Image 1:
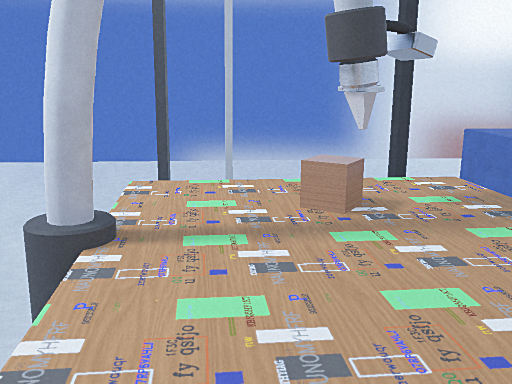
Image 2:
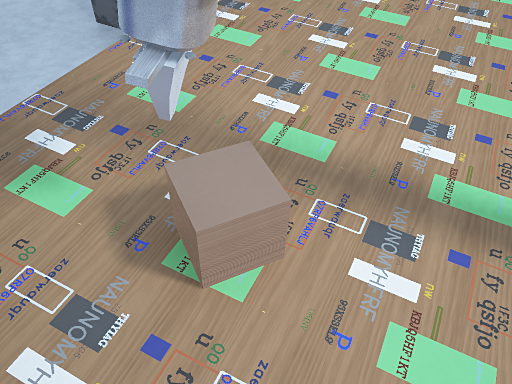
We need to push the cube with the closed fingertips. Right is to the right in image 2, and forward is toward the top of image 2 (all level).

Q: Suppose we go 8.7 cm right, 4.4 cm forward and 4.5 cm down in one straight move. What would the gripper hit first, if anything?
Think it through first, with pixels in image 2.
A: Path of the gripper's tip: (166, 116) to (298, 132)
Height above the table: 10.1 cm to 5.6 cm
Nothing is in the way.
Answer: Nothing
